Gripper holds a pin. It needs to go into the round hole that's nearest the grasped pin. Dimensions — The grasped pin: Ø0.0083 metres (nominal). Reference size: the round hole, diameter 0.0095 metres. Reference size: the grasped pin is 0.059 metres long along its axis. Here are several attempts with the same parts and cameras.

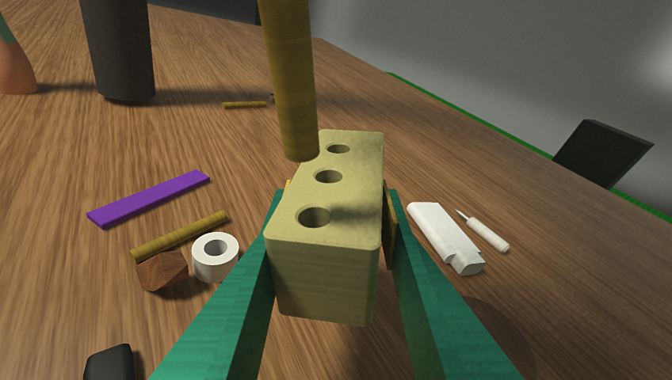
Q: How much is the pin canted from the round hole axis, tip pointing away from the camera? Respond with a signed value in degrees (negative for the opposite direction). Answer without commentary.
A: 7

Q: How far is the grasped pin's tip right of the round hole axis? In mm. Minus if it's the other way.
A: -2.0

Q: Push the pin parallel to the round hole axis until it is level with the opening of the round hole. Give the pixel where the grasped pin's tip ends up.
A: (307, 219)

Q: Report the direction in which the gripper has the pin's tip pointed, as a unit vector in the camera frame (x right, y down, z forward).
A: [0.03, 0.76, 0.65]

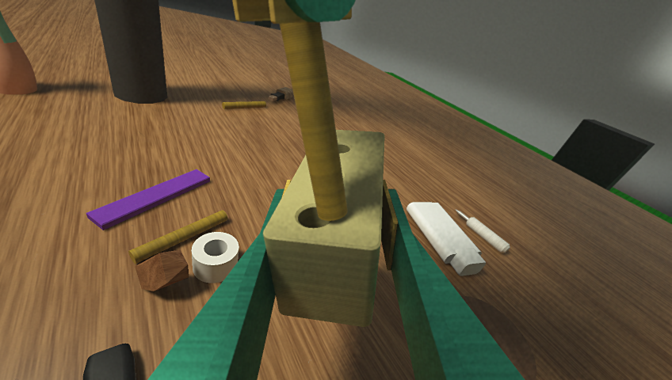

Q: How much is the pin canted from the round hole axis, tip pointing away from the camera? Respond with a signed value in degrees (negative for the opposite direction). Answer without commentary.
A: -8

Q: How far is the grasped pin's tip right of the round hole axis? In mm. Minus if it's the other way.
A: 5.1

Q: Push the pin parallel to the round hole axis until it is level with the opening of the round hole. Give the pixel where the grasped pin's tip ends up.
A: (332, 215)

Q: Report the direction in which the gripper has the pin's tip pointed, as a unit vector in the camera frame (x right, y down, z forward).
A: [0.14, 0.89, 0.43]
